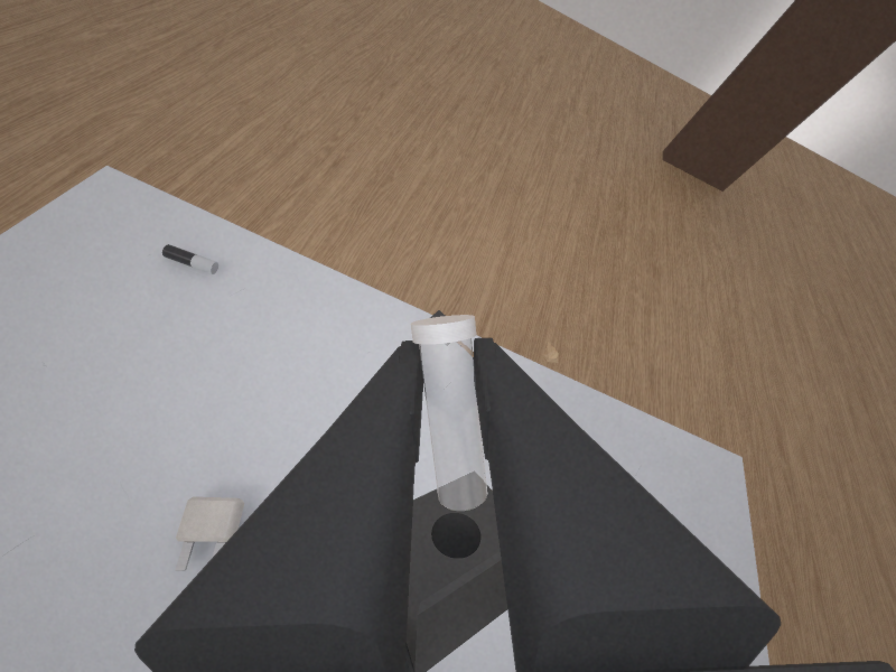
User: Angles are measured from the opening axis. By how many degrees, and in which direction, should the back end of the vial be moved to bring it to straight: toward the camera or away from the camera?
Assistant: 15°, toward the camera

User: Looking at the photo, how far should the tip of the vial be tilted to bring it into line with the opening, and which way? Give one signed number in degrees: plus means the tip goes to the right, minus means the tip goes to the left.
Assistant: -12°

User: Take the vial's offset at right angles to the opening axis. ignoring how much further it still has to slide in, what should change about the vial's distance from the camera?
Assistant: make it farther

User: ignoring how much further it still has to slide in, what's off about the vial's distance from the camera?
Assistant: it's too close

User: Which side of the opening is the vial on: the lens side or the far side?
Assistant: the lens side

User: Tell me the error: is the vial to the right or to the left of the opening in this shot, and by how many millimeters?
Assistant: To the right, 0.9 millimeters

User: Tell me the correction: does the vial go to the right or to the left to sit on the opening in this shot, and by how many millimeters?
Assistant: To the left, 0.9 millimeters

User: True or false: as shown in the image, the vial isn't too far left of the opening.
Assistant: True
